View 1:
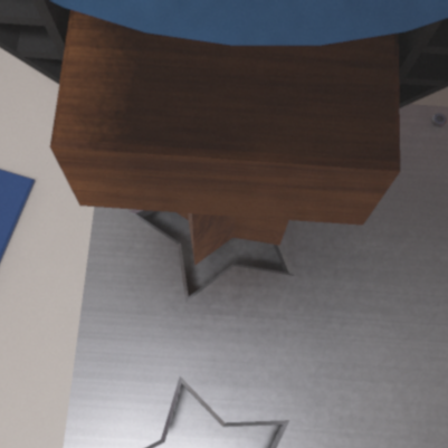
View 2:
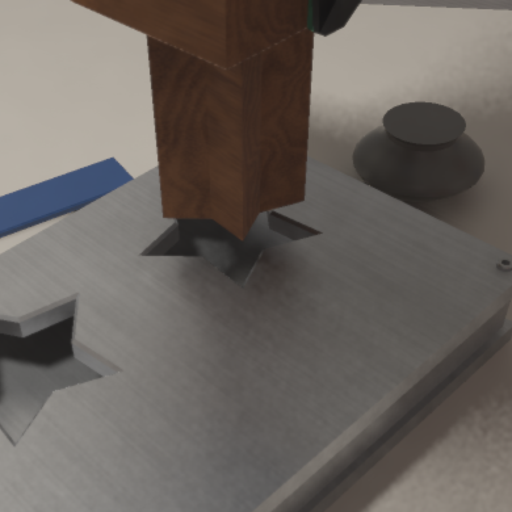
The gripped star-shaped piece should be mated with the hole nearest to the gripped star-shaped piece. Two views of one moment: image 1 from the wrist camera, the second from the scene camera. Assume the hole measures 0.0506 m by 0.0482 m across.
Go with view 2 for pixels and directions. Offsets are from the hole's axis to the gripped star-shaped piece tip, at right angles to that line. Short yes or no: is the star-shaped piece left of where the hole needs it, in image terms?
No
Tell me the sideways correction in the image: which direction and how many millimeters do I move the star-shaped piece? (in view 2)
Left, 1 mm
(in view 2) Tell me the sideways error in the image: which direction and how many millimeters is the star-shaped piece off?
Right, 1 mm
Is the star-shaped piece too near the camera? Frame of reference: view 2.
No
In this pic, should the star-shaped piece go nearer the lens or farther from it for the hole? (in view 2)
Nearer
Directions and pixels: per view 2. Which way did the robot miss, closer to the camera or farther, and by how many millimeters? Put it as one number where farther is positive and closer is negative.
+1 mm
